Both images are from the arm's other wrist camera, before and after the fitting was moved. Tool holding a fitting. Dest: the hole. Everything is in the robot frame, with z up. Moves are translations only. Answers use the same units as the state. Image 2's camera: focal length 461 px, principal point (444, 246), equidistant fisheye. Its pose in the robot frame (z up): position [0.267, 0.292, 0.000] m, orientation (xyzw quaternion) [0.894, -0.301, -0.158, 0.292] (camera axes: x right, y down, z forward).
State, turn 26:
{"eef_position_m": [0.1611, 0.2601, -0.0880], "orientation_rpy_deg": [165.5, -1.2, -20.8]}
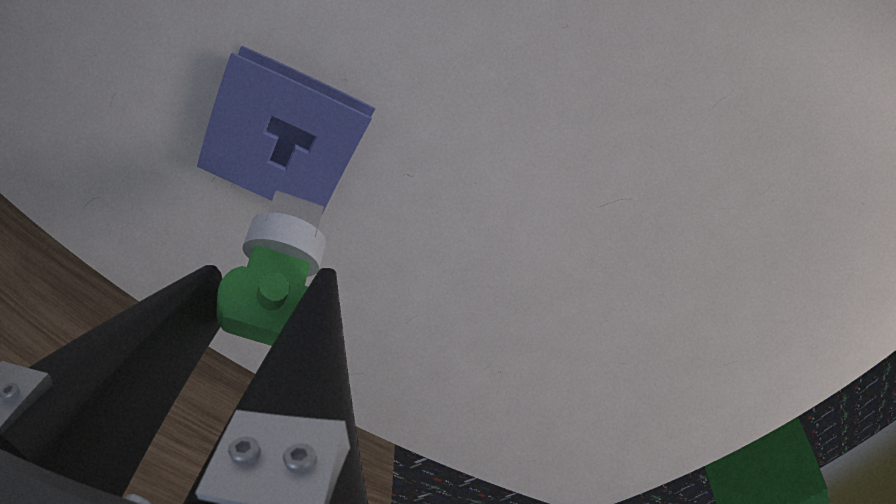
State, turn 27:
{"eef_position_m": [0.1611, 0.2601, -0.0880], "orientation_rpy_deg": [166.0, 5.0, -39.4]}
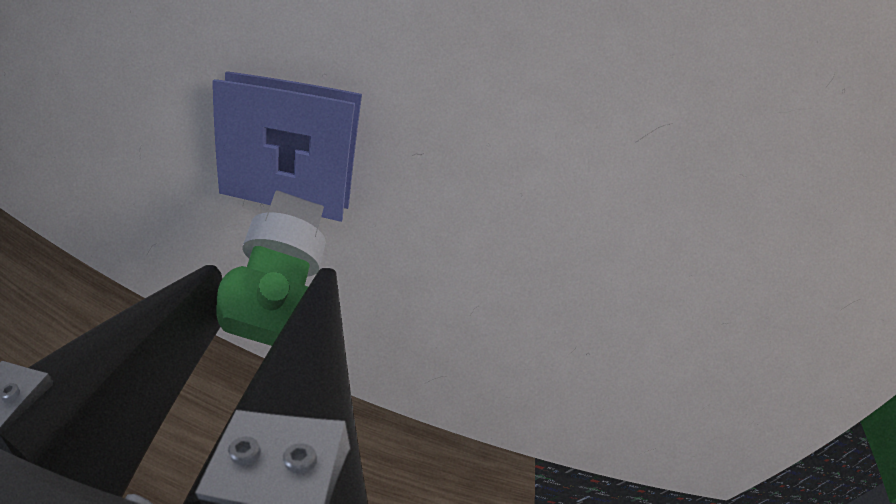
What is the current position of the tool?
[0.1611, 0.2601, -0.0880]

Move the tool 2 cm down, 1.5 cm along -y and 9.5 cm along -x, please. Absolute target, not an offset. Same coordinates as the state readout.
[0.0661, 0.2451, -0.1080]
